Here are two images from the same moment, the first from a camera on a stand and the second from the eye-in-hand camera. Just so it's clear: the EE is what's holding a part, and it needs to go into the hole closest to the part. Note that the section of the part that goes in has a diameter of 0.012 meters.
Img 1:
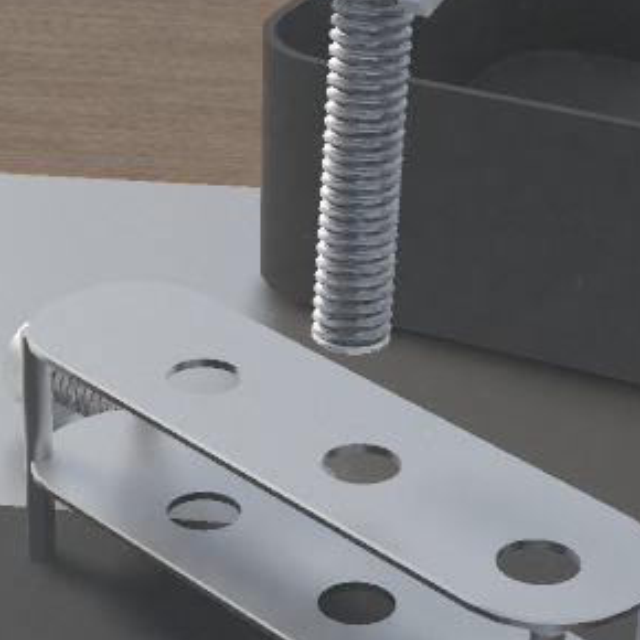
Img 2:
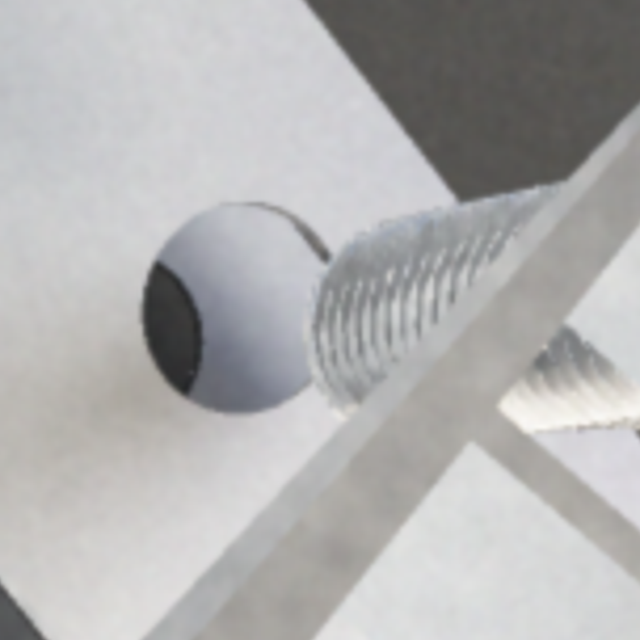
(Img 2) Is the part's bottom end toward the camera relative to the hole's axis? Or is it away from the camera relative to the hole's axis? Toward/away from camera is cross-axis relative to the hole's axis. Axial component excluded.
away
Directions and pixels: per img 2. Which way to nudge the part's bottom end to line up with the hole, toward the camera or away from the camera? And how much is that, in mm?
toward, 1 mm
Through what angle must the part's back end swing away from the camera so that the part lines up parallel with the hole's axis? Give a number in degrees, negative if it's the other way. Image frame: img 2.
+3
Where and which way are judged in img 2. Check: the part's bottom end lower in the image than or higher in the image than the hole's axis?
lower
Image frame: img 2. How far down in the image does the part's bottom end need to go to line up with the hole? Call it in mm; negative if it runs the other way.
-3
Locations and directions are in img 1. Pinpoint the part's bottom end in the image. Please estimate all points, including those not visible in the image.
(350, 338)
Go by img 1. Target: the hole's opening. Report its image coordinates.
(361, 463)
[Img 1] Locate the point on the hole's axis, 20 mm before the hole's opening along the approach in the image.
(365, 346)
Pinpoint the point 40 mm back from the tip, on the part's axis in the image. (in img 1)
(367, 83)
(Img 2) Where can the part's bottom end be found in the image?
(404, 327)
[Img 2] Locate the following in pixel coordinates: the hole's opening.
(244, 307)
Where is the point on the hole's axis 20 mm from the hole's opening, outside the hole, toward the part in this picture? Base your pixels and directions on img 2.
(372, 270)
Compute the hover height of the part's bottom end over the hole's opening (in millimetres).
20 mm
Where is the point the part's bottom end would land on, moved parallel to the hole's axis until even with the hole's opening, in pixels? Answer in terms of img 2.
(275, 359)
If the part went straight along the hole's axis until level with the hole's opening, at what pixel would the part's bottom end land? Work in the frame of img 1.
(347, 453)
